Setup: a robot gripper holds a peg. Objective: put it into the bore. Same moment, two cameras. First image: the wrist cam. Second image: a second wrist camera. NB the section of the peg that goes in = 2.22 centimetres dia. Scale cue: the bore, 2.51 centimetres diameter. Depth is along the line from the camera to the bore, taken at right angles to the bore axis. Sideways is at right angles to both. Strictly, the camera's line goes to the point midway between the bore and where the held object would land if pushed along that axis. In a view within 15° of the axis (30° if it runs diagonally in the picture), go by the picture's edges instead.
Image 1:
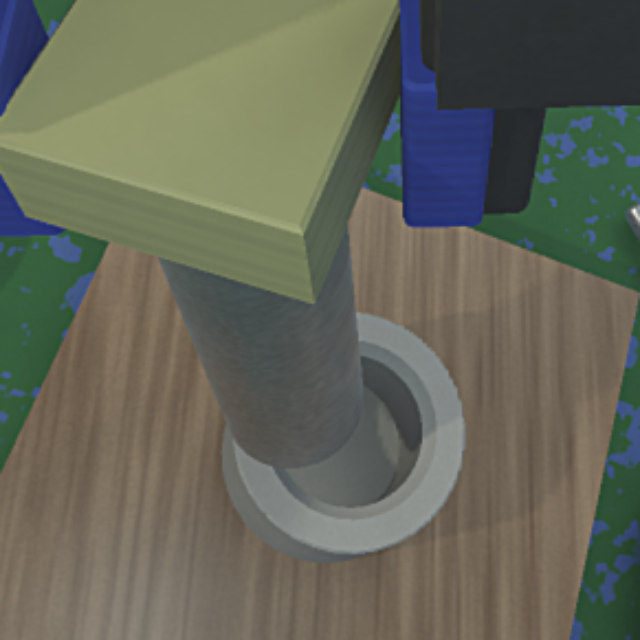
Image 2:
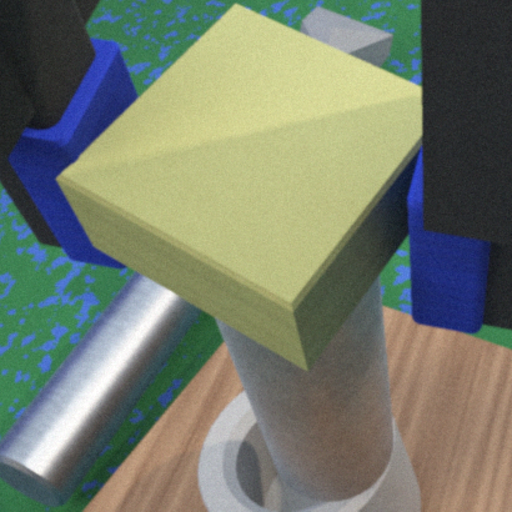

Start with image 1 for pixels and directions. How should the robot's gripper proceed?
Swing the peg's rear end 13° to the right and 9° toward the bottom of the picture, pivoting on its leading end. Move the peg 10.6 mm to the right and 2.4 mm toward the bottom of the picture. Then push it straight in.
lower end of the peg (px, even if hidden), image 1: [294, 401]
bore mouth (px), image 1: [351, 426]
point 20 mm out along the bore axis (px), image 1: [375, 403]
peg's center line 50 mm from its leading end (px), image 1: [258, 252]
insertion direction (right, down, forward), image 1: [-0.21, 0.42, 0.88]
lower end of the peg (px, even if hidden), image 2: [333, 443]
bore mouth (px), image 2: [295, 446]
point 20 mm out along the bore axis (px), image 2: [263, 385]
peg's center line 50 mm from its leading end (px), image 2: [302, 312]
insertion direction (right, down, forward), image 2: [0.19, 0.71, 0.68]
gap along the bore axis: 7.0 mm
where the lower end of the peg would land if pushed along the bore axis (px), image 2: [343, 463]
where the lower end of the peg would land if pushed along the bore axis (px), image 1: [288, 409]
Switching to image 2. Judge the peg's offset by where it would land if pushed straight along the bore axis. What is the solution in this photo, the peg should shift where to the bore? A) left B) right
A
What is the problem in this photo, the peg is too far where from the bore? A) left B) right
B
